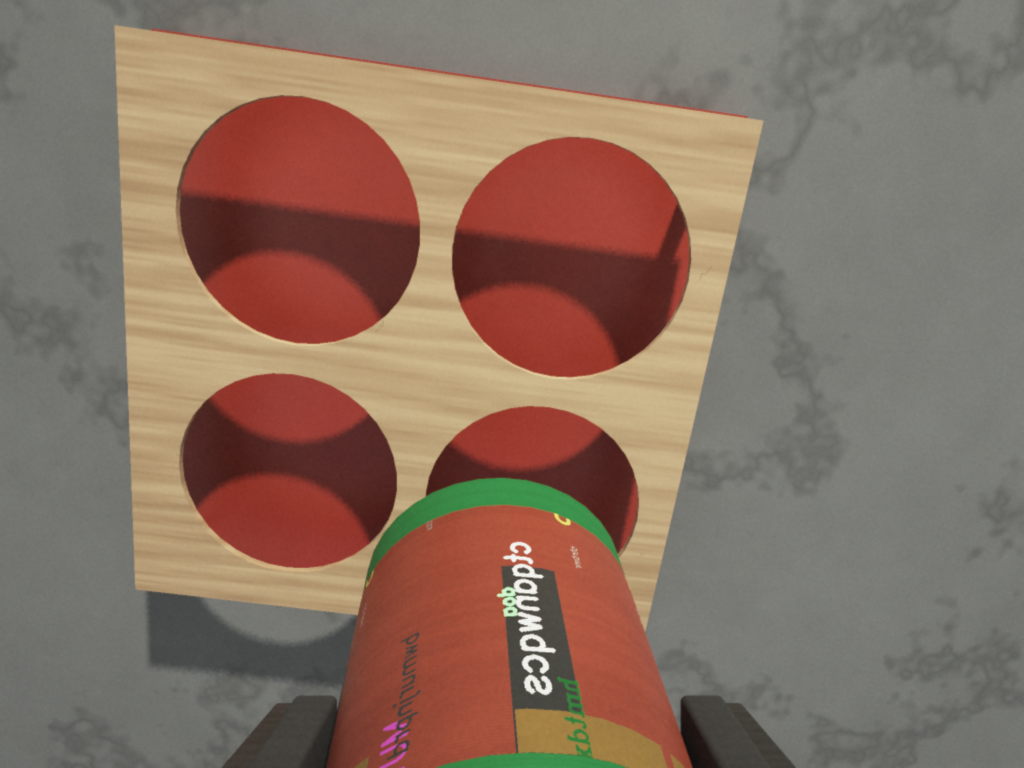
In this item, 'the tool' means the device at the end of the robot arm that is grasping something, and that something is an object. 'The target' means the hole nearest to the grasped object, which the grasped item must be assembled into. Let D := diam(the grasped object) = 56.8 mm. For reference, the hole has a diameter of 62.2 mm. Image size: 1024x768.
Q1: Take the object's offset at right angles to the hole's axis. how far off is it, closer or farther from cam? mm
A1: closer, 3 mm
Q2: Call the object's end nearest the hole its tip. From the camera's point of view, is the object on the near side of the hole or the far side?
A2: The near side.
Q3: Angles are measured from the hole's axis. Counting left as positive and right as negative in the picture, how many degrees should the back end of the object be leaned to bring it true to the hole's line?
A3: 4°
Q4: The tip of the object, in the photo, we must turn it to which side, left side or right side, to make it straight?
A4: right
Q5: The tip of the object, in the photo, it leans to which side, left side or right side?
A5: left
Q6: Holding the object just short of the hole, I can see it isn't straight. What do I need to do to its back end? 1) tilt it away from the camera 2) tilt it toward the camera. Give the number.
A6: 2
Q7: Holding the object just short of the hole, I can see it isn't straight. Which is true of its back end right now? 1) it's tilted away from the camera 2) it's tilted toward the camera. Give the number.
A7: 1
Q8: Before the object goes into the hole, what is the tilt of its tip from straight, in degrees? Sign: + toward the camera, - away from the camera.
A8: +5°
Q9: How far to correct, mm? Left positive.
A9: -10 mm
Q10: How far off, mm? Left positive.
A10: 10 mm
